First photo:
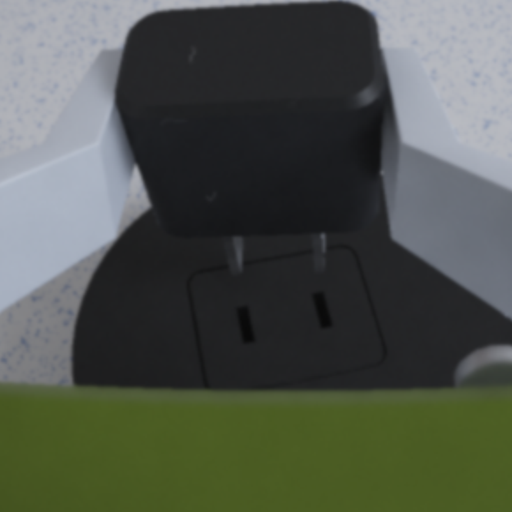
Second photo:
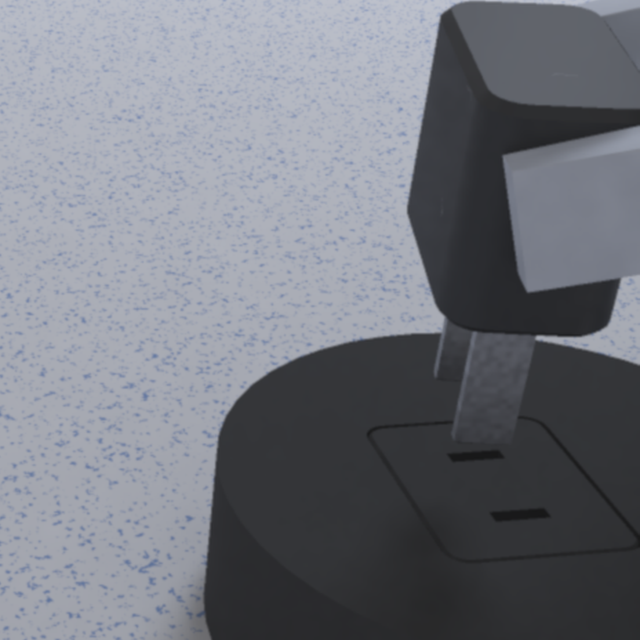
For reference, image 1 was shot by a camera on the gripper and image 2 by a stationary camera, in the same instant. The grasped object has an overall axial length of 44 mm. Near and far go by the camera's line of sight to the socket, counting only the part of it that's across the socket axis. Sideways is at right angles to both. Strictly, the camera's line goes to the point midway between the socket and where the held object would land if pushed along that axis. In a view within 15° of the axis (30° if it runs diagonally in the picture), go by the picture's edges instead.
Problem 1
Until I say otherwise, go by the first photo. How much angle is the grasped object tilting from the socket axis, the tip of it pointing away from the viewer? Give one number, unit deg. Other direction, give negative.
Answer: 1
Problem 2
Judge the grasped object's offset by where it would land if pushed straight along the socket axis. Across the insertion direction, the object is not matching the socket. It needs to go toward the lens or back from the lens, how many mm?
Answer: Toward the lens, 4.9 mm.
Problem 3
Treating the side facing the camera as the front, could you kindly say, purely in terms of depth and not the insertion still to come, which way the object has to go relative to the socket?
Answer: Toward the front
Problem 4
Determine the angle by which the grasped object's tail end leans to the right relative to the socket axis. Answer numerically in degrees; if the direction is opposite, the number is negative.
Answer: -4
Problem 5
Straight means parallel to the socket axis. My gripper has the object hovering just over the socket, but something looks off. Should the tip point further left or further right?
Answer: Further left.
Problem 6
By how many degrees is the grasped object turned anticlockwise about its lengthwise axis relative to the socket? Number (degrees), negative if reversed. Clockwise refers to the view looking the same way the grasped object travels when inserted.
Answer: -12
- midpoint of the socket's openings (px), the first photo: (284, 317)
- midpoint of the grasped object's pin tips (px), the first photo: (278, 257)
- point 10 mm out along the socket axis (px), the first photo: (283, 286)
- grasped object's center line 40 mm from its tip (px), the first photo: (250, 74)
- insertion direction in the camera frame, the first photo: [0.00, 0.62, 0.78]
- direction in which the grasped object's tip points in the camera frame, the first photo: [0.06, 0.61, 0.79]
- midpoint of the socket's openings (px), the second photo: (497, 484)
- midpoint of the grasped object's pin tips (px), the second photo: (470, 410)
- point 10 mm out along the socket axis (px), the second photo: (511, 412)
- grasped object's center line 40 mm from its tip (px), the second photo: (539, 86)
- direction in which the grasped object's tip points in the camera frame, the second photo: [-0.01, 0.84, 0.54]
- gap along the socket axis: 10.5 mm
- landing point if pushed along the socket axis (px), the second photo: (457, 486)
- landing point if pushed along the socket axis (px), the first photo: (279, 291)
